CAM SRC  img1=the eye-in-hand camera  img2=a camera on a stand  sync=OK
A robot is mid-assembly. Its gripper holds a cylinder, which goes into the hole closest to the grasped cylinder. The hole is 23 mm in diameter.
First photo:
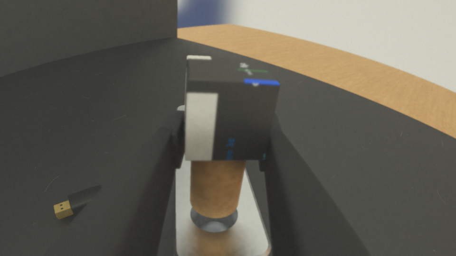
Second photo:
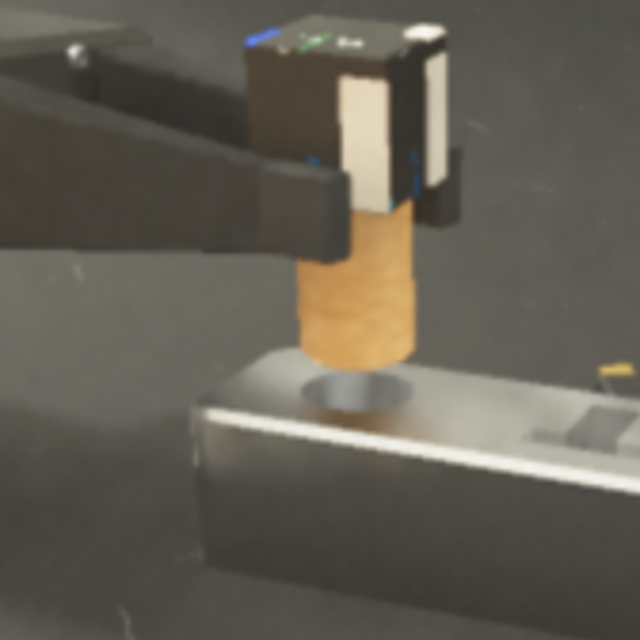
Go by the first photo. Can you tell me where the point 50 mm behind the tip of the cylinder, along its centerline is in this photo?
(224, 101)
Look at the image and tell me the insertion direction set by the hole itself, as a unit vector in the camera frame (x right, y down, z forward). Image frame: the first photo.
[-0.05, 0.86, 0.50]
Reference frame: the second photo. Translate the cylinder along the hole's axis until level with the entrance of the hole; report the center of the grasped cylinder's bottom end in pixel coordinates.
(358, 389)
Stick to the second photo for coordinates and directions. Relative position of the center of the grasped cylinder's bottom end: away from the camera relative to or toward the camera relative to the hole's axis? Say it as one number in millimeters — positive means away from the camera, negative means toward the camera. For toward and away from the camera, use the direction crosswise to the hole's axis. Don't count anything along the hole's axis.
0.2
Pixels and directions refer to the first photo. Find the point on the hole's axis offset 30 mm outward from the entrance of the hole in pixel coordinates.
(215, 165)
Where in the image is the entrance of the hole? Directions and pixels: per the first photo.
(214, 213)
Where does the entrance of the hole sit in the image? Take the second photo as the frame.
(357, 390)
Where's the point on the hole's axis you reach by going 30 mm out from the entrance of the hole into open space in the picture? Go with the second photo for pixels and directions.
(355, 246)
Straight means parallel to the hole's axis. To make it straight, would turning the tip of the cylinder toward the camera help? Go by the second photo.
Yes
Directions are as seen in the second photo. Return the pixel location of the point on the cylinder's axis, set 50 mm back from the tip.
(349, 104)
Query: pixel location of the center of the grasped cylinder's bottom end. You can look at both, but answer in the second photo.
(358, 352)
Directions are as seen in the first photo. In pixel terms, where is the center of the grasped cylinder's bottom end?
(213, 202)
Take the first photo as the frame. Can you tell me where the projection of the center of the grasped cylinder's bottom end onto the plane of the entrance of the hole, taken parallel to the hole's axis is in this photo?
(213, 213)
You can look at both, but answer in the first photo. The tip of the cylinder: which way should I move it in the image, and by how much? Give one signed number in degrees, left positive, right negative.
-3°
